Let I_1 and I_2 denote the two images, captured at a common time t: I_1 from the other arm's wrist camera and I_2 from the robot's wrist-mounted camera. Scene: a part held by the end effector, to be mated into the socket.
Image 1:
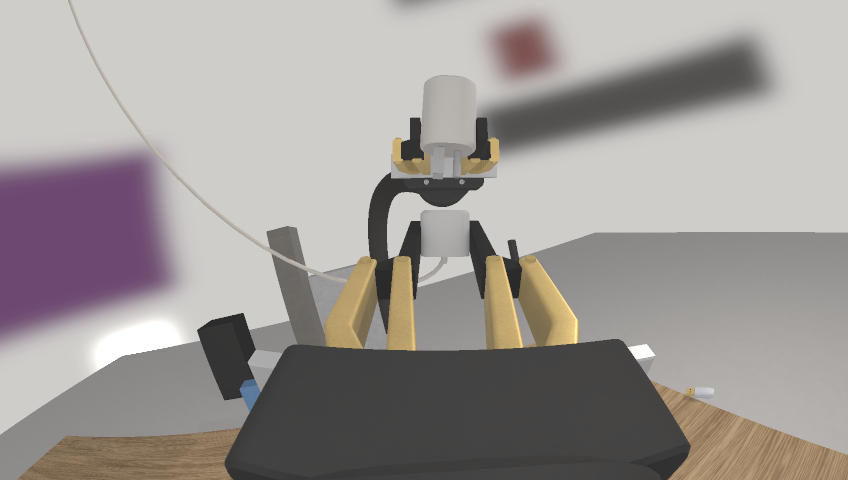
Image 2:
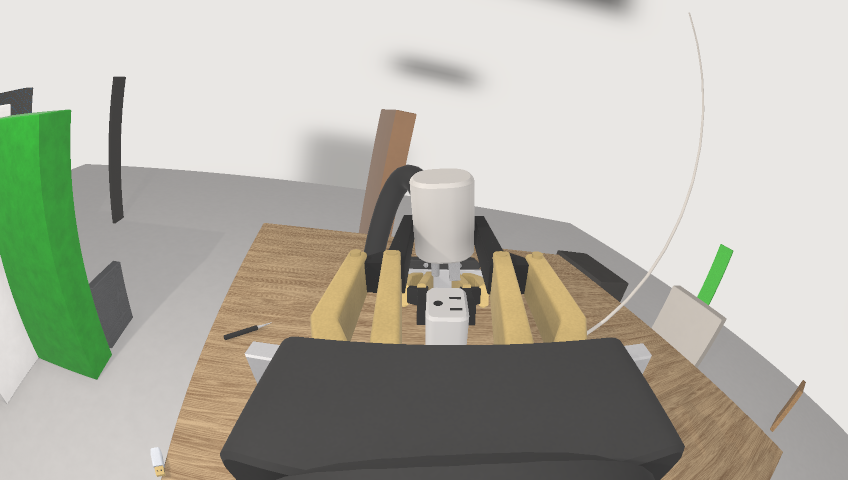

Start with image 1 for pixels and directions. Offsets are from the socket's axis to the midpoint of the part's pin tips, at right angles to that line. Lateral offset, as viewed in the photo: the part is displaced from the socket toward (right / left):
Right
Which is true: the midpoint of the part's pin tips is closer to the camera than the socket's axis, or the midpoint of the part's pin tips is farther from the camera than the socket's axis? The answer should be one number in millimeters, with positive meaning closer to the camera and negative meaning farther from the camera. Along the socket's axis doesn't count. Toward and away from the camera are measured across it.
0
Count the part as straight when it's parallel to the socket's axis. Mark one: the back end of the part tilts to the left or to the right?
right
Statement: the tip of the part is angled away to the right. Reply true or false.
false
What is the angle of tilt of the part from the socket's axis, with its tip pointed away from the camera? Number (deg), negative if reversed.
-5.8
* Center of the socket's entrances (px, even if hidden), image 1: (444, 211)
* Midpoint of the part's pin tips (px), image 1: (446, 177)
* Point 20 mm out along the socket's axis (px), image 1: (443, 177)
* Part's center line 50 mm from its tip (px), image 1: (449, 101)
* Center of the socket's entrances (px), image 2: (447, 303)
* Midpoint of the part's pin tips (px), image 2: (445, 274)
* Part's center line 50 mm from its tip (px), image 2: (442, 195)
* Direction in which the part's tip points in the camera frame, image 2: [0.06, 0.88, 0.46]
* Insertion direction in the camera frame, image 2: [0.00, 0.93, 0.37]
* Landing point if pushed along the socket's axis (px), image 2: (444, 302)
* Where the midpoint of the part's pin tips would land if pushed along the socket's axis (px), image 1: (447, 211)
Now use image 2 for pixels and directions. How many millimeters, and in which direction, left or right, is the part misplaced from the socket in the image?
2 mm, left
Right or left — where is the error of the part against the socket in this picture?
Left
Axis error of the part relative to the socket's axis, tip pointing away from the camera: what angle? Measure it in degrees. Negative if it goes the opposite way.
5.8
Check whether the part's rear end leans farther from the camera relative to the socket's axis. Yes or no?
No
